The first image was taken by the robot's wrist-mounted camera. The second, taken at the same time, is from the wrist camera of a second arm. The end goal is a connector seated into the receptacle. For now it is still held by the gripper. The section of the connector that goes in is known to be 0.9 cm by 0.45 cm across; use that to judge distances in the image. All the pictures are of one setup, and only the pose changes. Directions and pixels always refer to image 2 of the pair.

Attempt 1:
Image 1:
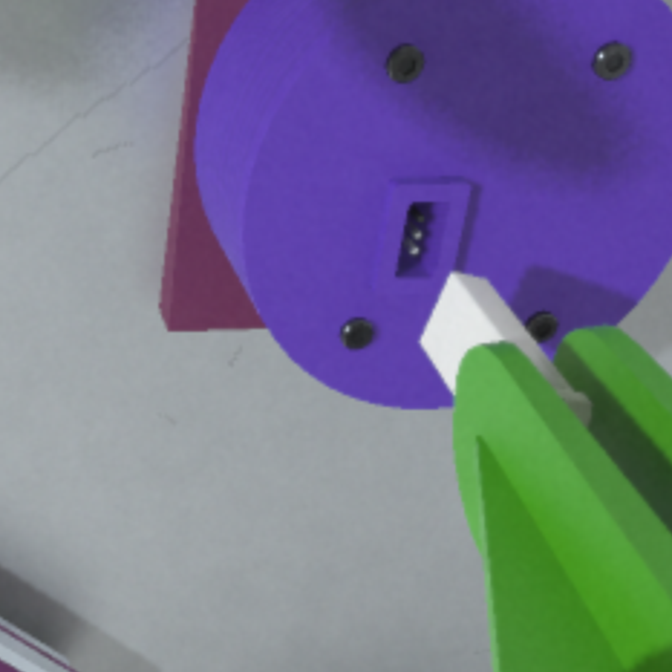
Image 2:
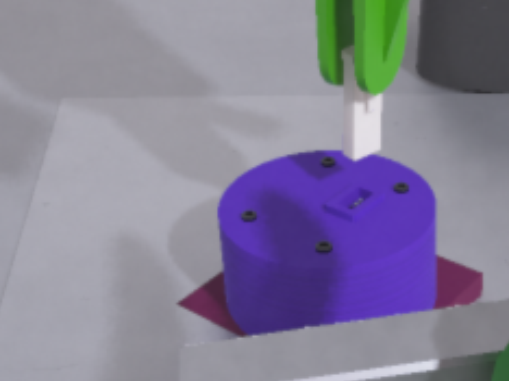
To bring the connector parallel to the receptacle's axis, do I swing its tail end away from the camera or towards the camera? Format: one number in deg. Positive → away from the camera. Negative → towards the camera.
2

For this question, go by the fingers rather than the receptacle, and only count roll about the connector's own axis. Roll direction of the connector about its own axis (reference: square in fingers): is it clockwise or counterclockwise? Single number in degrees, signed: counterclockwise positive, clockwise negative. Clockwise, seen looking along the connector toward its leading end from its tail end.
-22

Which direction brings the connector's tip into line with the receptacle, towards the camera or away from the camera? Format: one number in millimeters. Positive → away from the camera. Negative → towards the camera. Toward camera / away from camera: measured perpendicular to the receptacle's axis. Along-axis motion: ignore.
-2.6

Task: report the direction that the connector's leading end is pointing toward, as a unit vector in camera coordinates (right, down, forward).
[0.03, 0.89, 0.46]

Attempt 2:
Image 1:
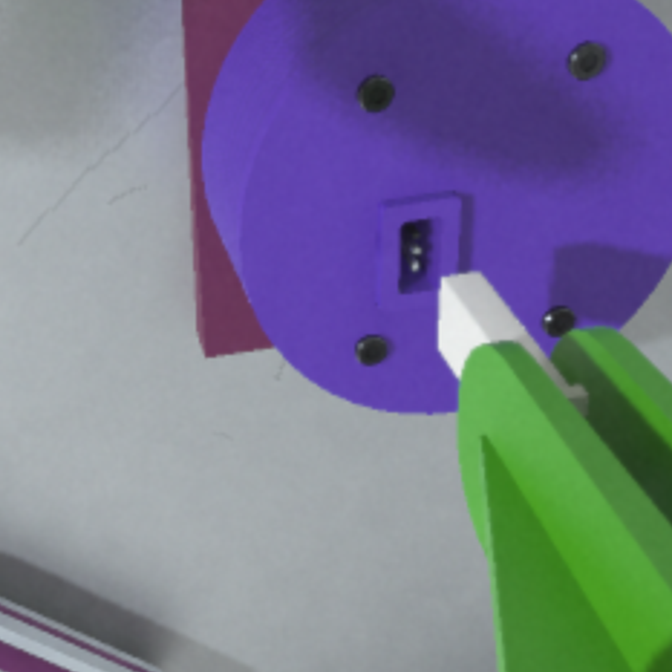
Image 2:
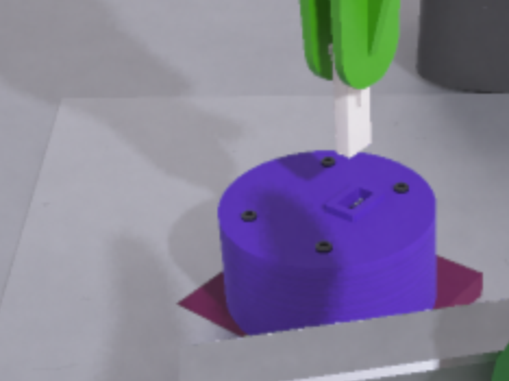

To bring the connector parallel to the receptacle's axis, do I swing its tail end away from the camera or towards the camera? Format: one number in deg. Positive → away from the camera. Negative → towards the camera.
0

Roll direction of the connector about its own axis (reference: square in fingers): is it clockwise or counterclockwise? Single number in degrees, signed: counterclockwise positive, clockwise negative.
0

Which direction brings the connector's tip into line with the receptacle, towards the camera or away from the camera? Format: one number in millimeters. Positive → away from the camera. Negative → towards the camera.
0.0

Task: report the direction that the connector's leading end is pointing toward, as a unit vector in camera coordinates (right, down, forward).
[0.07, 0.90, 0.43]
